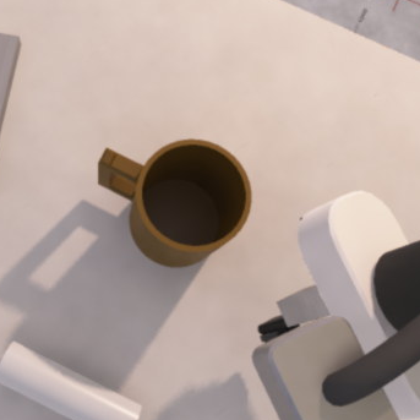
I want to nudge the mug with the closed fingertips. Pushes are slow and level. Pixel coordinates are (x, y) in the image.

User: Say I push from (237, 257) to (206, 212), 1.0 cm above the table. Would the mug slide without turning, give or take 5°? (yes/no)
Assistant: no
